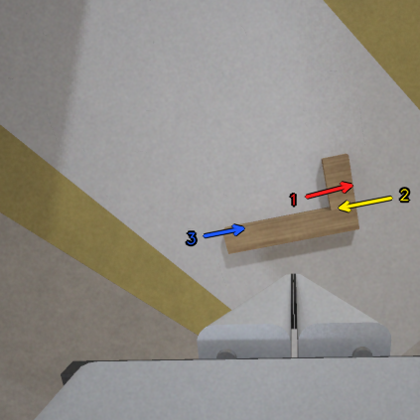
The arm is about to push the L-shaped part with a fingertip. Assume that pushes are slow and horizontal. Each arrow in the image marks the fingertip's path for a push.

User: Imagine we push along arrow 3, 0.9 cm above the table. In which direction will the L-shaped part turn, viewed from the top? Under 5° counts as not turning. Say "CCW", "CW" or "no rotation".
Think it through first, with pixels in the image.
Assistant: The push goes from (204, 235) to (242, 228).
In the image, it goes mostly right.
The center of mass is at (303, 216).
The push's line passes through the center of mass.
Pushing right, through the center of mass, slides it with almost no turn.
Answer: no rotation
